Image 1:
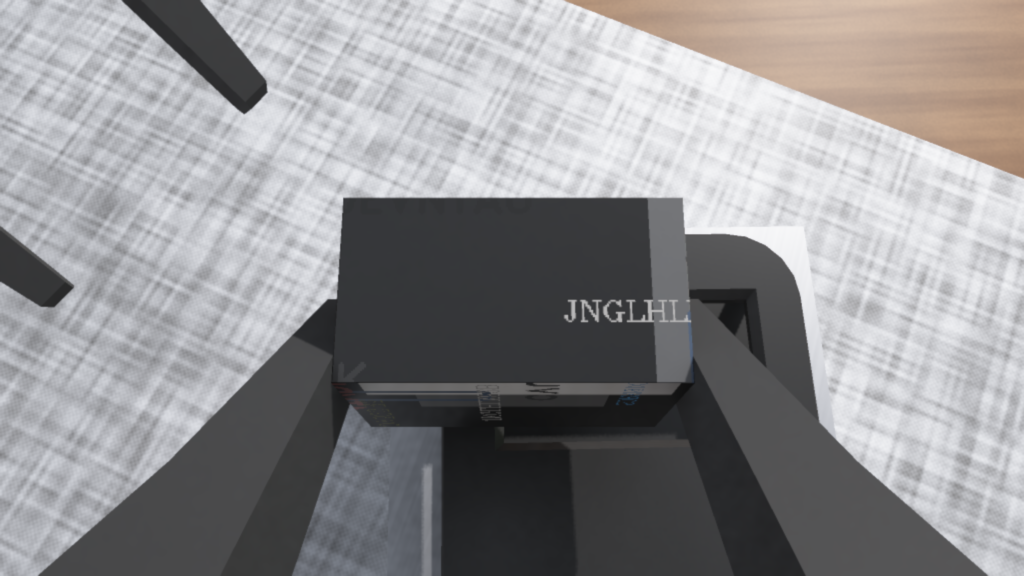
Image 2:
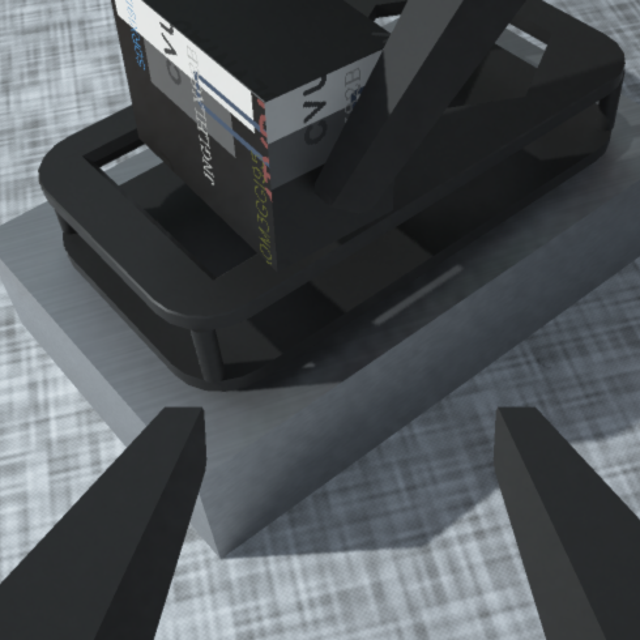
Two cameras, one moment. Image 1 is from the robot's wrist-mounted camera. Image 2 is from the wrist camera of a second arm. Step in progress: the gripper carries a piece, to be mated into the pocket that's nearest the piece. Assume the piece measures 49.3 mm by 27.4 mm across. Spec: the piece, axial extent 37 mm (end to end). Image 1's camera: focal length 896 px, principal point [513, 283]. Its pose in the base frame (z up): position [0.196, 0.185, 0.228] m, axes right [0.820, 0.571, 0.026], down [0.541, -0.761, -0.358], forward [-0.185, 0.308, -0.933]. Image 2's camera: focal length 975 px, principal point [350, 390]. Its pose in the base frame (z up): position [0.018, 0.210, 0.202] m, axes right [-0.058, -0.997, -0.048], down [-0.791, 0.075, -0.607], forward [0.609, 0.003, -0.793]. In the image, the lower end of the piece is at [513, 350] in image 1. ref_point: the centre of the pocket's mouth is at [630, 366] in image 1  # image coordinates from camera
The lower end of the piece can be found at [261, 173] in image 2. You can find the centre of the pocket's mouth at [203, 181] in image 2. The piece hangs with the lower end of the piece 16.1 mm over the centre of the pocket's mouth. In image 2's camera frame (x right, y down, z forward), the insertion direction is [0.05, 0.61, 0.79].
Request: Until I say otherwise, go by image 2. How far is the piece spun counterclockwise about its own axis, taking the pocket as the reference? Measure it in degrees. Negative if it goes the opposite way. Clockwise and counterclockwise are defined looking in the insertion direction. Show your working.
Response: Across its lower end, its midline runs from [204, 201] to [316, 146]
Matched to the pocket, that would run from [205, 202] to [315, 146]
So it's rolled about 1° clockwise
Answer: -1

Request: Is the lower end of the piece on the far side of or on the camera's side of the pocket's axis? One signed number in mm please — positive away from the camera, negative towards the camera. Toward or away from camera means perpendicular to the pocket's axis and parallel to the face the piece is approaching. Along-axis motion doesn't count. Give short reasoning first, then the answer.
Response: Image 2: lower end at [261, 173], pocket at [203, 181]
Image 1: lower end at [513, 350], pocket at [630, 366]
Let g be the gap along the axis, d the offset away from image 2's camera, and s the offset to the right in image 2
s ≈ 12.3 mm
In image 2 it looks -0.6 mm out along the axis: 0.77 g + 0.63 d - 0.02 s = -0.6
In image 1 it looks -19.6 mm across the axis (right is positive): 1.0 d + 0.05 s = -19.6
Solving: g = 16.1 mm, d = -20.2 mm
Answer: -20.2

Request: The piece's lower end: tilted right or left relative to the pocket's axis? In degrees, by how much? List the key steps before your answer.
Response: Lower end at [261, 173]
30 mm back along its center line: [250, 39]
If it were straight, that would be at [241, 40]
The difference has a component of 8.9 px right
At about 5.68 px/mm, that's 8.9 / 5.68 = 1.6 mm
Its top leans asin(1.6 / 30) = 3° that way, so its lower end points left
Answer: 3 degrees left

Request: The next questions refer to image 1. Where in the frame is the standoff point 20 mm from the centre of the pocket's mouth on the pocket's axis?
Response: [647, 335]

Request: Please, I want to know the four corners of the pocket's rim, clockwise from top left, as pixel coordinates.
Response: [501, 300], [748, 296], [766, 436], [504, 441]

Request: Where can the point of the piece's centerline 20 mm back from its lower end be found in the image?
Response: [513, 320]

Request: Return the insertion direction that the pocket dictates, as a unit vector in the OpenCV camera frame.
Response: [-0.03, 0.36, 0.93]

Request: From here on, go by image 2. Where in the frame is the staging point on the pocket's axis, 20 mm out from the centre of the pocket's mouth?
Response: [187, 106]

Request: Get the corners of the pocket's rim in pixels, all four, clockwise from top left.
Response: [92, 156], [193, 104], [323, 208], [215, 272]

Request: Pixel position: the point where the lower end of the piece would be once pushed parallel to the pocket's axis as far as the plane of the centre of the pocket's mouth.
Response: [270, 232]

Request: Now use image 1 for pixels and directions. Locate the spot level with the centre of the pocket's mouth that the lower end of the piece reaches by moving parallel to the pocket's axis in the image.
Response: [510, 374]
